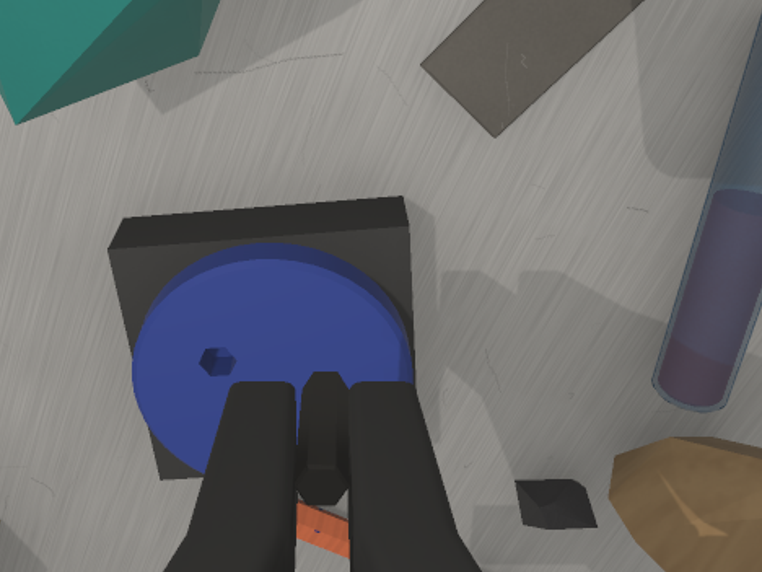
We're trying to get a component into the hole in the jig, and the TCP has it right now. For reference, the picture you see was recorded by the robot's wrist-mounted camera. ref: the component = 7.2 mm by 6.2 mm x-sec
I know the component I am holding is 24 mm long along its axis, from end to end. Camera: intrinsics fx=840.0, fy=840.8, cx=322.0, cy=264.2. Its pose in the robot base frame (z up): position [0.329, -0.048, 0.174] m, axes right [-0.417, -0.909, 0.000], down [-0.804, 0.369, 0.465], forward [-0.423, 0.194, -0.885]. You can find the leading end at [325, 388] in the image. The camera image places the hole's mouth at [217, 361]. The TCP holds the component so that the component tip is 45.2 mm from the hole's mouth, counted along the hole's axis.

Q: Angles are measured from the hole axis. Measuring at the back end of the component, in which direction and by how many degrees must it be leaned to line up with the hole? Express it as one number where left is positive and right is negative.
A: -2.2°
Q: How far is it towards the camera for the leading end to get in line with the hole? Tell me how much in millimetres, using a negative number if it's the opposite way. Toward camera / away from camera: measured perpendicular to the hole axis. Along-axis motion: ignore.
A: -28.7
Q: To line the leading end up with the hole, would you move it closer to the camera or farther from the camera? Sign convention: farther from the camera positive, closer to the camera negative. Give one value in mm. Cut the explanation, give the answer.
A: 28.7
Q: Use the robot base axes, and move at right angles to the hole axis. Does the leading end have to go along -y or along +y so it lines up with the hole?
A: +y
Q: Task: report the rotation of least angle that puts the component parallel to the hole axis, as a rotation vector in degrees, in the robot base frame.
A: [-1, -6, 0]
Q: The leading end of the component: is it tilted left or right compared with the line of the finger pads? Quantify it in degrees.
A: right, 1.5°
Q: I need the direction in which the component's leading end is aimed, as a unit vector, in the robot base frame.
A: [-0.10, 0.02, -0.99]
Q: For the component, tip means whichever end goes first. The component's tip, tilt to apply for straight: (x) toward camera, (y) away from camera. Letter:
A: x
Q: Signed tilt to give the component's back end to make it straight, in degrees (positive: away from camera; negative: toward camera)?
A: +5.4°
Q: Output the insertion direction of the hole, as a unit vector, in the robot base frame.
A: [0.00, 0.00, -1.00]
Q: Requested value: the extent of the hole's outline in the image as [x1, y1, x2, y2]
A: [199, 347, 236, 376]
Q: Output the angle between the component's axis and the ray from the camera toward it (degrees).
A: 30.5°
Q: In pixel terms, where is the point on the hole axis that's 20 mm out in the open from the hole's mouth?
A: [206, 420]
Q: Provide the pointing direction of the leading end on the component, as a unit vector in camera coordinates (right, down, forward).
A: [0.03, -0.38, 0.93]
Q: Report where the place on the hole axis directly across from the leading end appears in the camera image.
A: [187, 516]
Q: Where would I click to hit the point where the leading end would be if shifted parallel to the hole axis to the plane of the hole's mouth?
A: [324, 253]
